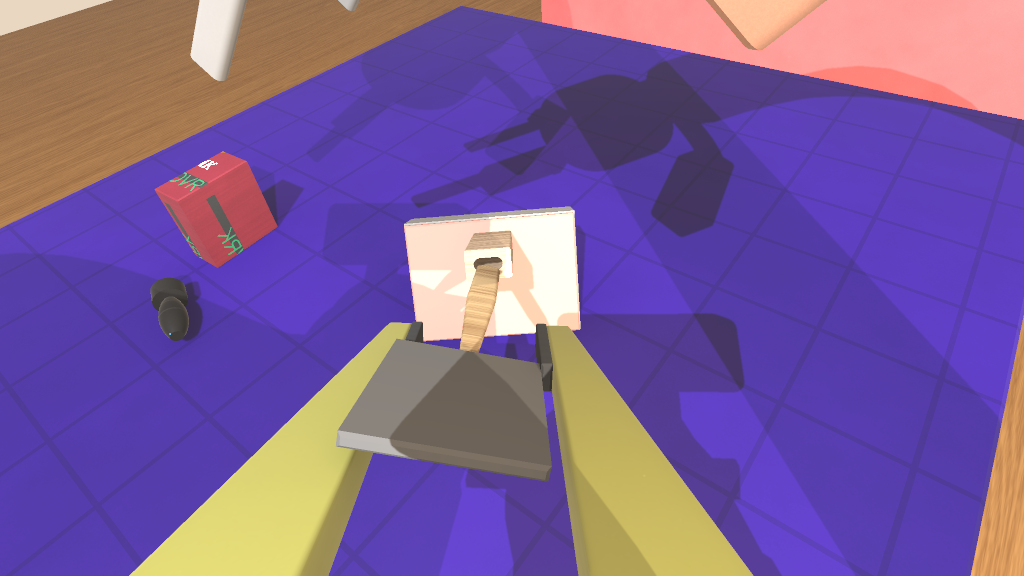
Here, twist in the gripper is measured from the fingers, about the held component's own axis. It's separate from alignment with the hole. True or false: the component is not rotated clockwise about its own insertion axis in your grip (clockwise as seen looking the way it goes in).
False
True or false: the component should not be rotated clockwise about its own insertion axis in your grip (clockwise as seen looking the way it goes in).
True
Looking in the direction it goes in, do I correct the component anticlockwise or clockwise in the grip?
anticlockwise
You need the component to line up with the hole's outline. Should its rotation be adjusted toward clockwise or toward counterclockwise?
It should be adjusted toward counterclockwise.
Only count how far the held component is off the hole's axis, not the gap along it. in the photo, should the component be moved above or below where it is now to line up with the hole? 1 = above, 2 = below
1
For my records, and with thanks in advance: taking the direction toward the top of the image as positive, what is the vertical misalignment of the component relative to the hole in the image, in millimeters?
-1 mm
